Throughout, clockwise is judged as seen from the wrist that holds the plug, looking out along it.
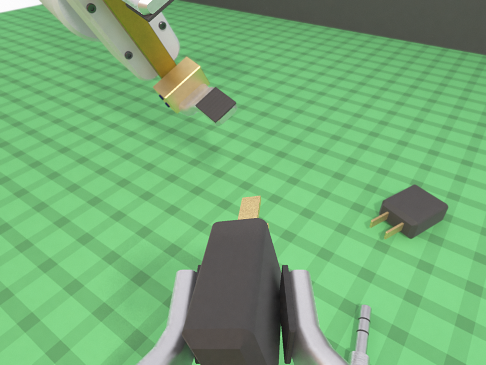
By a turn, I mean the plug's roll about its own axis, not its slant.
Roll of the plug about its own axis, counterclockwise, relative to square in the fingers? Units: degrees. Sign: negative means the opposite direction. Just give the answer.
14
